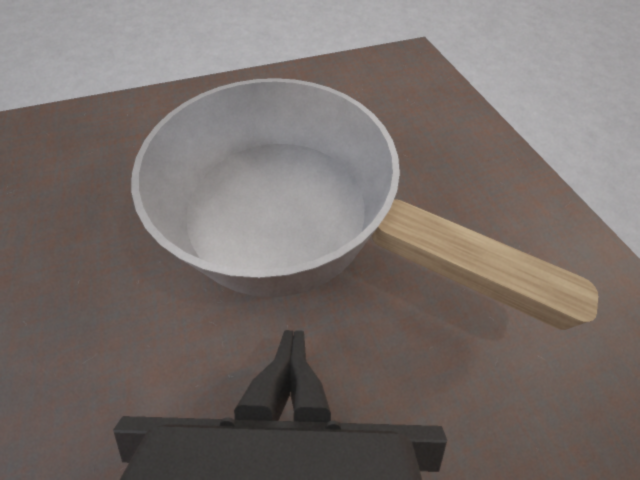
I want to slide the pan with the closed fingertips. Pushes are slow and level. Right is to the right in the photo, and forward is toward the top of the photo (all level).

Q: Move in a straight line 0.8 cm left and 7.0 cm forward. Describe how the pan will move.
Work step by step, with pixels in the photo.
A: The push goes from [293, 348] to [286, 227].
In the photo, it goes mostly up.
The center of mass is at [283, 197].
The push's line passes through the center of mass.
Pushing up, through the center of mass, slides it with almost no turn.
Answer: It slides along with almost no turn.
